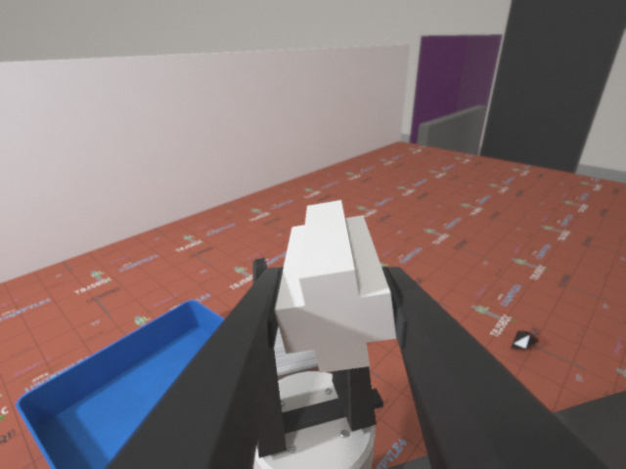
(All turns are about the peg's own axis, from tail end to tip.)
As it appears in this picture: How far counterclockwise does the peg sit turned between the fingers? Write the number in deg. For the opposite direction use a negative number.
+10
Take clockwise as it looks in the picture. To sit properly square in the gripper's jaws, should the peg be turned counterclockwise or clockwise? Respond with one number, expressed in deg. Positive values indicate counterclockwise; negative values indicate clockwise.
-10
